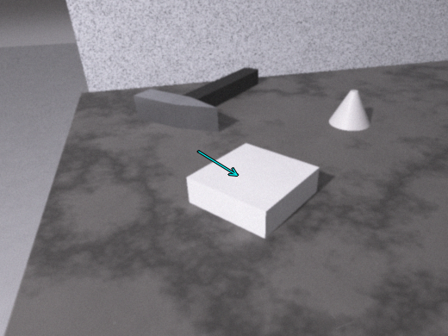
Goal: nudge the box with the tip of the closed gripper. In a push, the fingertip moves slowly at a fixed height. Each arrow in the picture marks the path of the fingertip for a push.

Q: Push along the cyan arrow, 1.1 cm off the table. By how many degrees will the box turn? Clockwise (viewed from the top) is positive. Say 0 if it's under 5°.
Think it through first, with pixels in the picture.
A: The push goes from [198, 151] to [236, 175].
In the picture, it goes mostly right.
The center of mass is at [254, 184].
The push's line passes through the center of mass.
Pushing right, through the center of mass, slides it with almost no turn.
Answer: 0
